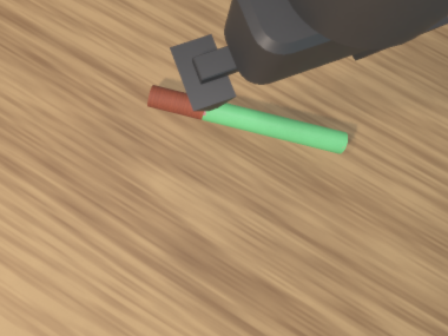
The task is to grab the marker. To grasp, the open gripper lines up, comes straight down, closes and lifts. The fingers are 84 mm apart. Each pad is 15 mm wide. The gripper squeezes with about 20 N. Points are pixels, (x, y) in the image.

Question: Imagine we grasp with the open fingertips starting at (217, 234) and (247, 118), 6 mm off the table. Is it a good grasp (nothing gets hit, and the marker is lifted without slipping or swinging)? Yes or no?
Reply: No
